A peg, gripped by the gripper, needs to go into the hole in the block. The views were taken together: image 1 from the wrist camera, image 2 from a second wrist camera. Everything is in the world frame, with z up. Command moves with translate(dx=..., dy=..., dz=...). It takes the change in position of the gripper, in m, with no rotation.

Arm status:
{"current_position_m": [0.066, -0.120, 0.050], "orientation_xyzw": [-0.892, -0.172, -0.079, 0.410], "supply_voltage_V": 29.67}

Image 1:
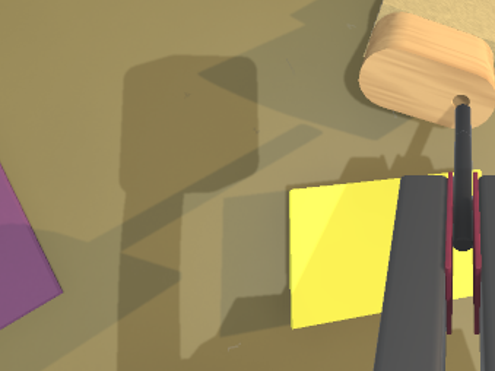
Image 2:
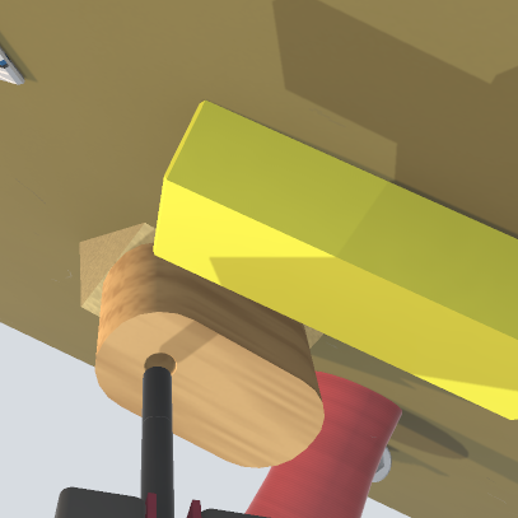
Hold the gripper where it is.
translate(dx=0.000, dy=0.000, dz=0.000)
